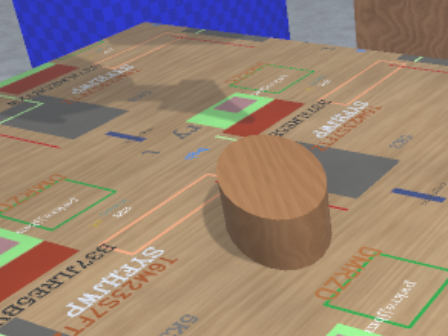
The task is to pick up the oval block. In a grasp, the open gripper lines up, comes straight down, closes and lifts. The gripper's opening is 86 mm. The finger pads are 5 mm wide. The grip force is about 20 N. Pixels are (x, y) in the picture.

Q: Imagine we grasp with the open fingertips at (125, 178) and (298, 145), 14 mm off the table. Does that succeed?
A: No.
